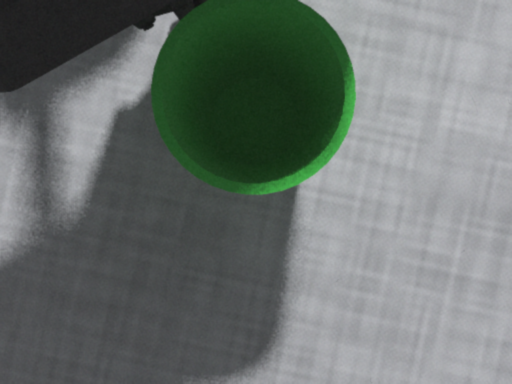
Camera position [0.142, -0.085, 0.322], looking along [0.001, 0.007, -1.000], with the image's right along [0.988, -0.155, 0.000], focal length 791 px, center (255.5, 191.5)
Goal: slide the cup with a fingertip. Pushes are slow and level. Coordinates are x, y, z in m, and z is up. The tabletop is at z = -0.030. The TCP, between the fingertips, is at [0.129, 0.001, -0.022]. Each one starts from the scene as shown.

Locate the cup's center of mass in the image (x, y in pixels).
[253, 110]

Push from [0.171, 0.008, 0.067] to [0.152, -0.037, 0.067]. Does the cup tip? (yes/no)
yes

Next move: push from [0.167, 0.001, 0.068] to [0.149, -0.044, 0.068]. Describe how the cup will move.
It starts to tip over.
